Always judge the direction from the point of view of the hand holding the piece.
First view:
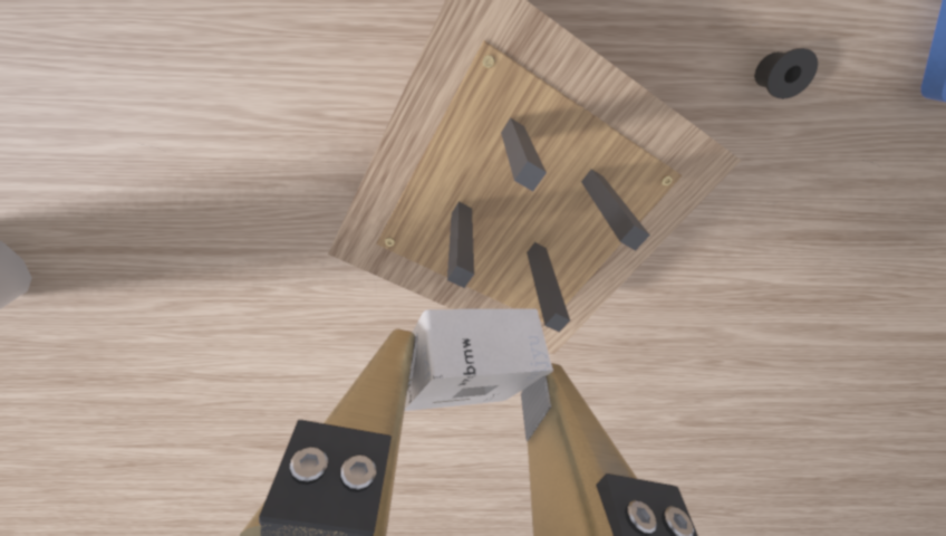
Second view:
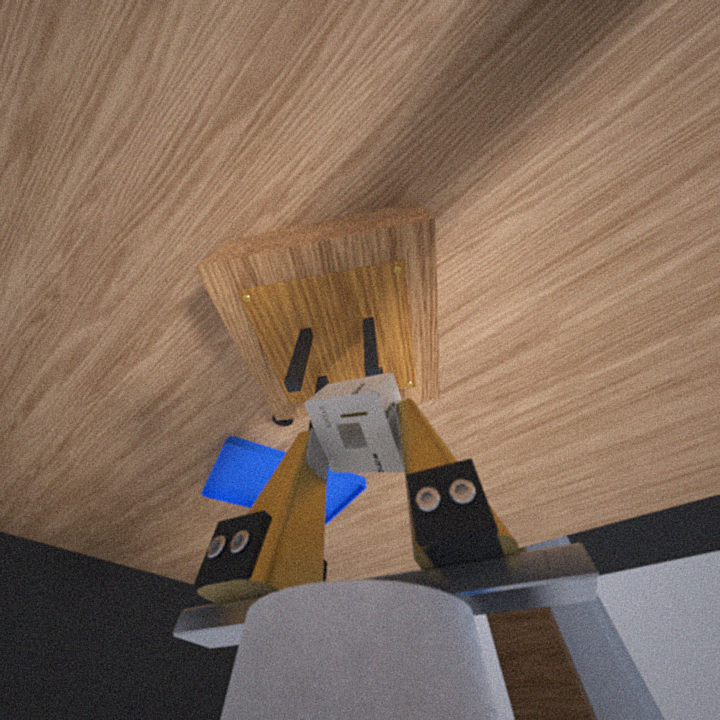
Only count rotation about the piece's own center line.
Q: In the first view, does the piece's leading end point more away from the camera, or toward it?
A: Away
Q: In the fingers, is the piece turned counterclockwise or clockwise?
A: Clockwise
